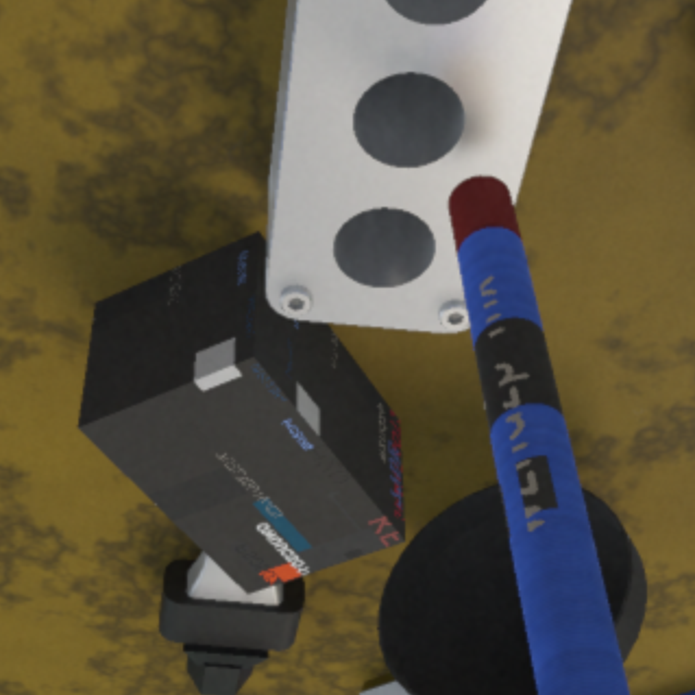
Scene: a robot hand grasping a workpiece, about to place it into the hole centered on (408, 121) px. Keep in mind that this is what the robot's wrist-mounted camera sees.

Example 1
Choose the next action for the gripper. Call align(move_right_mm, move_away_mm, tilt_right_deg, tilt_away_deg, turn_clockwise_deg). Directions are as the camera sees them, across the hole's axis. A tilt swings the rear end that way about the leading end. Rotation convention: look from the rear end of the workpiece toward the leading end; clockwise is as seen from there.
align(-9.7, -9.0, -3, 3, 0)
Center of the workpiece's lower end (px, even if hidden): (478,198)
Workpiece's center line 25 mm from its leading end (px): (500,301)
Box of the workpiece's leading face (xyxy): [453, 176, 504, 219]
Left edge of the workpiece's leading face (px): (453,202)
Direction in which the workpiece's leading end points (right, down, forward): [-0.08, -0.75, 0.65]
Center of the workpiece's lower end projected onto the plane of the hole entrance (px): (474,163)
